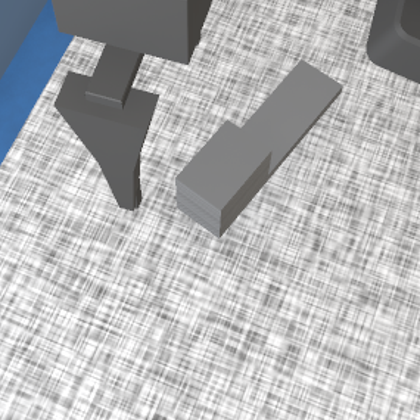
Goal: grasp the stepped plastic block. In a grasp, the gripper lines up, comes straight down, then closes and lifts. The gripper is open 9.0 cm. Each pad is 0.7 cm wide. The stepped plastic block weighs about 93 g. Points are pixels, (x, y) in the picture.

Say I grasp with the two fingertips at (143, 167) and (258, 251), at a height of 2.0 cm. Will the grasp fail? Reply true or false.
false
